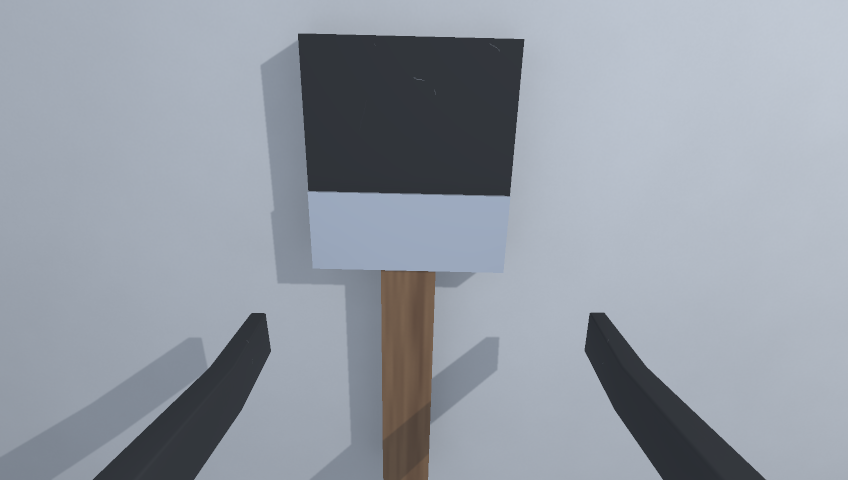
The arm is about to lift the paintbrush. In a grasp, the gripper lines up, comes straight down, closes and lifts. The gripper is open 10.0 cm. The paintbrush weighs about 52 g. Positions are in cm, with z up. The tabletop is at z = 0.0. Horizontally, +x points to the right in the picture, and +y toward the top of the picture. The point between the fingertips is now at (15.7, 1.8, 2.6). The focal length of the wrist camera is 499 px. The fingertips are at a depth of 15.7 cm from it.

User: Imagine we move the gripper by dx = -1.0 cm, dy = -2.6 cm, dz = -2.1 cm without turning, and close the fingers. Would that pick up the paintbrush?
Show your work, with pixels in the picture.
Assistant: Open fingertips: (265, 361) and (533, 361)
Their height above the table: 0.5 cm
Way in: clear.
The fingers overlap it by 0.7 cm from their tips.
Width at the pads: 1.8 cm
Once gripped, the pads press on it head-on.
Weight: about 52 g
Center of mass: (409, 242), 4.9 cm horizontally from the middle of where it's gripped
The pads can hold that.
Answer: Yes
